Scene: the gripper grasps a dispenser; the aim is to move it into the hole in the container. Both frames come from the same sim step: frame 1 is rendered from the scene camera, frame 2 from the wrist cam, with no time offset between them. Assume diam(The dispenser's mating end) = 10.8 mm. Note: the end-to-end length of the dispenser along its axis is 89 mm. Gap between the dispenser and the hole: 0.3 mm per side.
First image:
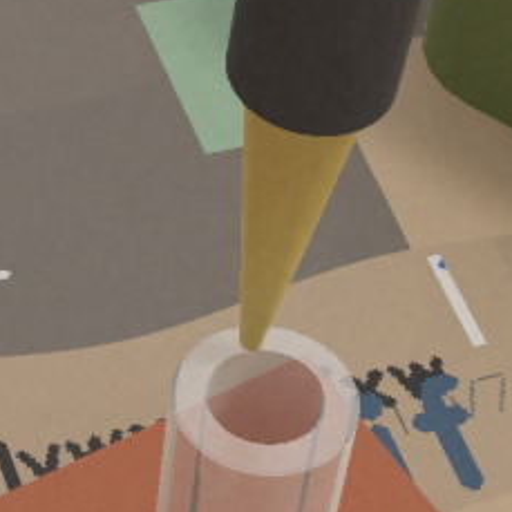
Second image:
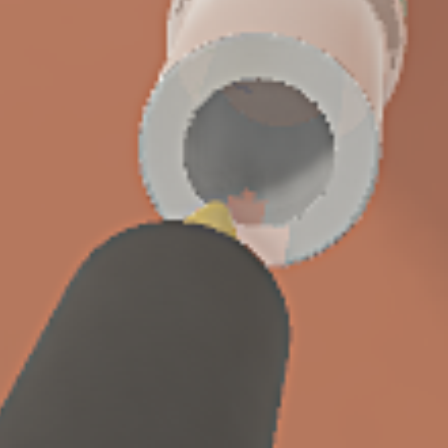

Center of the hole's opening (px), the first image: (265, 396)
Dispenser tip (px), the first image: (250, 342)
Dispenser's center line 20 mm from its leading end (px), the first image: (283, 198)
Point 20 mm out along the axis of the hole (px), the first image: (290, 251)
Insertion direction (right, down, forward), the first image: [-0.08, 0.52, 0.85]
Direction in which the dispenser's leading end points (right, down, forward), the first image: [-0.12, 0.50, 0.86]
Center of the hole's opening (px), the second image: (259, 153)
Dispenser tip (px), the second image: (215, 215)
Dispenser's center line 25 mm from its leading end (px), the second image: (188, 294)
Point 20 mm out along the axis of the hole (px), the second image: (242, 222)
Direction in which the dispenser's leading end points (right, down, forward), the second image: [0.00, -0.26, 0.97]
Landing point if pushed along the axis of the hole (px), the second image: (217, 210)
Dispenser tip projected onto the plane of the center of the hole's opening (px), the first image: (248, 353)
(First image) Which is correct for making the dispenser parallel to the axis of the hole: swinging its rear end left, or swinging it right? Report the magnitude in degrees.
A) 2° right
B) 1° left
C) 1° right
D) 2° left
D
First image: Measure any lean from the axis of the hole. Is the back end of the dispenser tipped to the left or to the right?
right
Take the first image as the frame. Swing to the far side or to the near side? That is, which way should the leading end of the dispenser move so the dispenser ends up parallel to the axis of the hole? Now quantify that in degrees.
1° to the near side
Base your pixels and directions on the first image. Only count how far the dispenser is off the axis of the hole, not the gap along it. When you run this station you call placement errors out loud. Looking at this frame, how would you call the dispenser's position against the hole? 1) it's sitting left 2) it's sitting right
1
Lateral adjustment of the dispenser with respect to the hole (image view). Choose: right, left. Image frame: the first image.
Right
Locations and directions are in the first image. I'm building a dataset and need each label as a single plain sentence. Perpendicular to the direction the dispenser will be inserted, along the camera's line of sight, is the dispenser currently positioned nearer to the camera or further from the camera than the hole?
It is positioned further from the camera.
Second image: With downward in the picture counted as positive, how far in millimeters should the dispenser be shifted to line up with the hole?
-4.3 mm
